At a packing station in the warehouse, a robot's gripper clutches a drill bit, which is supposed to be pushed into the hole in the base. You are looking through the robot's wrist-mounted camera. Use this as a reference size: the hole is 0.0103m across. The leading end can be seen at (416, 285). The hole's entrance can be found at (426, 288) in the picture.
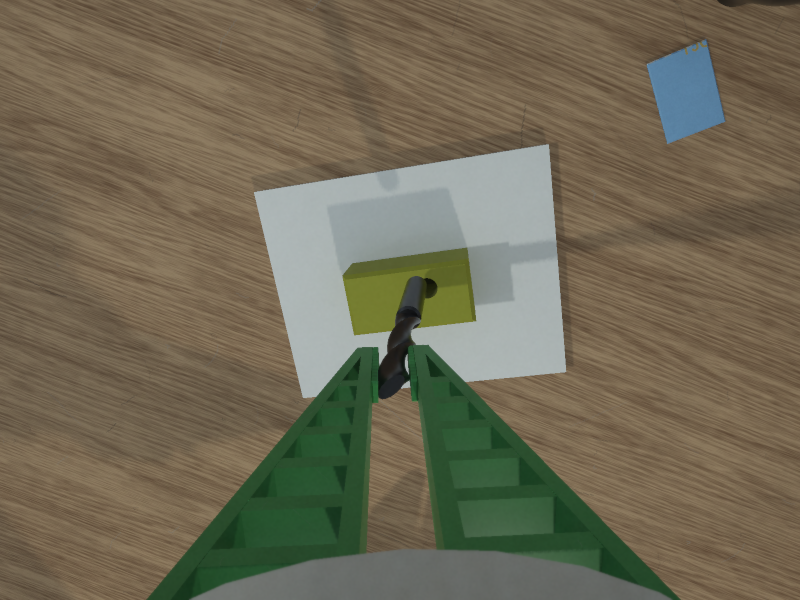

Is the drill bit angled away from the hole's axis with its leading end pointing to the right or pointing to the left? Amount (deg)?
0°
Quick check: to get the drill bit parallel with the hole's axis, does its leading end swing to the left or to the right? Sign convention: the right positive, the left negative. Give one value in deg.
0
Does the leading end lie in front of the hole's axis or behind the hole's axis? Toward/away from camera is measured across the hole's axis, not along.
In front
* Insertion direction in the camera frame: [0.10, -0.30, 0.95]
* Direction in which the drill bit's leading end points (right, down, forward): [0.10, -0.30, 0.95]
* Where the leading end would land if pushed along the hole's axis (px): (418, 280)
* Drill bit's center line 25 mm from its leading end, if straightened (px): (412, 301)
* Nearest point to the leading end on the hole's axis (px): (425, 293)
